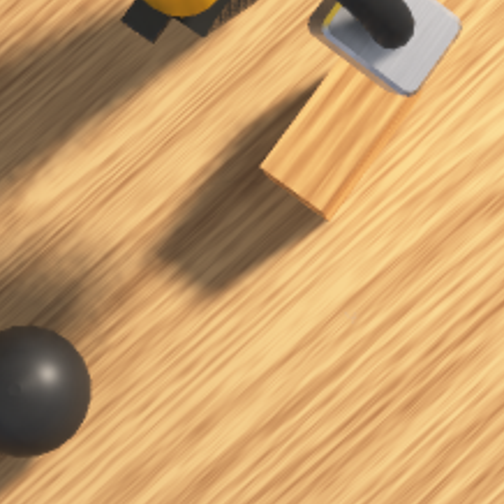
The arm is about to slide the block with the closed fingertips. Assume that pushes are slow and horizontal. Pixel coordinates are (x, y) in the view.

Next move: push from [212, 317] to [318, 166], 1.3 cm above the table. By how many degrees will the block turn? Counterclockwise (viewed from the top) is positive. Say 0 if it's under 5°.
0
